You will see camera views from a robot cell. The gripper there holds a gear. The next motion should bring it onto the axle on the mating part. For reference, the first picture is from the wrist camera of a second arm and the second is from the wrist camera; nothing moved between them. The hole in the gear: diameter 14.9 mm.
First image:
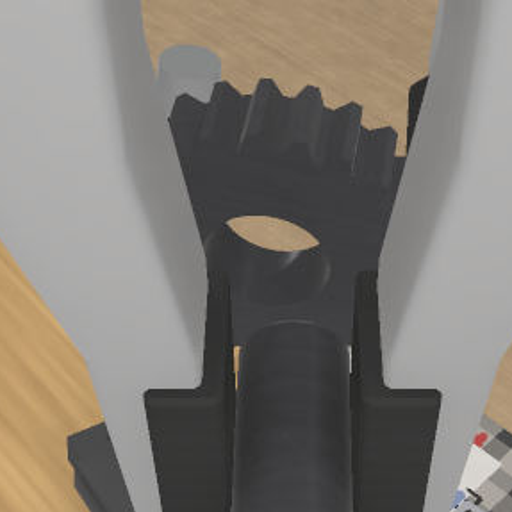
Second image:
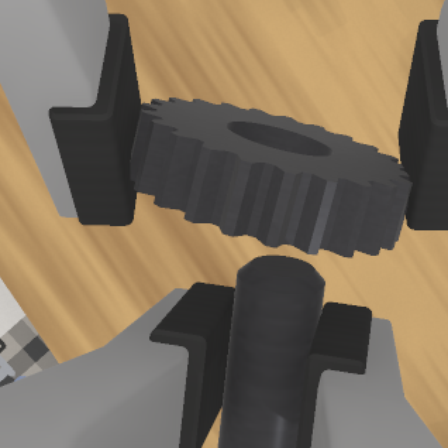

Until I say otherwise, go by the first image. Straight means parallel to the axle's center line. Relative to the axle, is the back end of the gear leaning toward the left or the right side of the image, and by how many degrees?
Toward the right side, 8 degrees

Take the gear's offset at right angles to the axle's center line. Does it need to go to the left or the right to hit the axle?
right

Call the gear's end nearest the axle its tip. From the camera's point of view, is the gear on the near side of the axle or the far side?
The near side.

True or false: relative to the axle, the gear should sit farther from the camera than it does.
True
